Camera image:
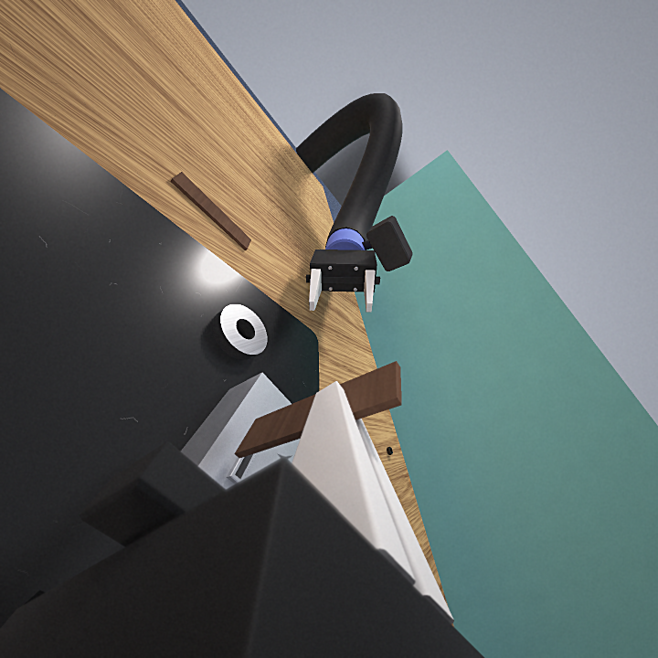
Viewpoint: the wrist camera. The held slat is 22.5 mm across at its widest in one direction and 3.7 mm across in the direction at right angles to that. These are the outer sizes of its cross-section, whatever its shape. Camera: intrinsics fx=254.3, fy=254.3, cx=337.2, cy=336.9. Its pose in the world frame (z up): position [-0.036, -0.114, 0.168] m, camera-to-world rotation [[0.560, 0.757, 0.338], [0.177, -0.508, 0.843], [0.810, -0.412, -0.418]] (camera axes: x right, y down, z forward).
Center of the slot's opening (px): (248, 456)
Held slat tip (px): (247, 437)
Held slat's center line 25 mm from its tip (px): (281, 424)
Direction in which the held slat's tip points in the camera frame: [-0.81, 0.41, 0.42]
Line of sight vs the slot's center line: 39°
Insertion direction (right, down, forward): [-0.81, 0.41, 0.42]
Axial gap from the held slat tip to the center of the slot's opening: 10.1 mm
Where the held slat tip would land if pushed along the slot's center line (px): (235, 442)
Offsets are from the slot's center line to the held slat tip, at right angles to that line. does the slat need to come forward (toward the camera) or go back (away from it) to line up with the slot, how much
back, 6.0 mm
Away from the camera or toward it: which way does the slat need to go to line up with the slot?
away
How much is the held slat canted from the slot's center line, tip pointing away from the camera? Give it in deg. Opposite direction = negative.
0
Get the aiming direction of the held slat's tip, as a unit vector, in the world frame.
[0.00, 0.00, -1.00]
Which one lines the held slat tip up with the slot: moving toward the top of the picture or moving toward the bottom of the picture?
Down
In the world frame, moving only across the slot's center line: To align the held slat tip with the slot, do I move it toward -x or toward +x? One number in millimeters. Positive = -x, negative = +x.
-11.3
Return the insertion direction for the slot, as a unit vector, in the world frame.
[0.00, 0.00, -1.00]
